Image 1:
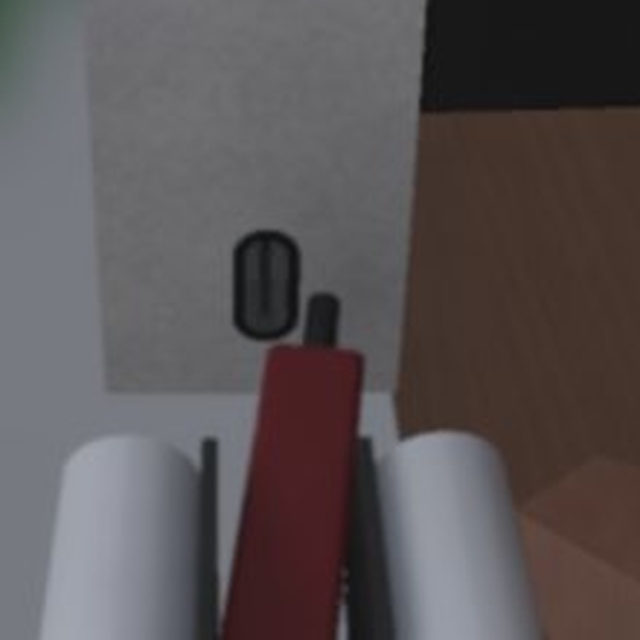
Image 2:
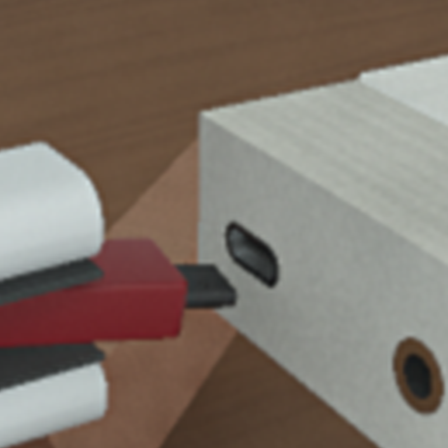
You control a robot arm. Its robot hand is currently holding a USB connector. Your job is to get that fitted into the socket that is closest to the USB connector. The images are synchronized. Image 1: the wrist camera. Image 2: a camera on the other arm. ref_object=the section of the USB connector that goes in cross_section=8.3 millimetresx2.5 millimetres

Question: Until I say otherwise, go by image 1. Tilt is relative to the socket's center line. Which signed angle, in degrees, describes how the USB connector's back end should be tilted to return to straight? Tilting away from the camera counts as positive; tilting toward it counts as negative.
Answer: -10°

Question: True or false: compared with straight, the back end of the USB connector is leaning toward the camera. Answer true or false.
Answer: false

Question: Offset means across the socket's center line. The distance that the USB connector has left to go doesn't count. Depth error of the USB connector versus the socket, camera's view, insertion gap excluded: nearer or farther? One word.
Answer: farther

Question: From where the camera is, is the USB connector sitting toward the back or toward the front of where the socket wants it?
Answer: back

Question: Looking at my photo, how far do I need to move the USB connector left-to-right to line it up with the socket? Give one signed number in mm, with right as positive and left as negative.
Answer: -4 mm

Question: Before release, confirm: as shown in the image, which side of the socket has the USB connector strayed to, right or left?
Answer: Right

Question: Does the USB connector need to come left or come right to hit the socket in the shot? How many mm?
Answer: Left, 4 mm

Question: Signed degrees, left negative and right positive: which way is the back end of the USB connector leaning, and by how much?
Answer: -9°

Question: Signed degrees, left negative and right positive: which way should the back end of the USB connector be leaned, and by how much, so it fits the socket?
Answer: +9°

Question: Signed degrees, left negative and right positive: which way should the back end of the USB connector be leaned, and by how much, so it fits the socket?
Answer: +9°
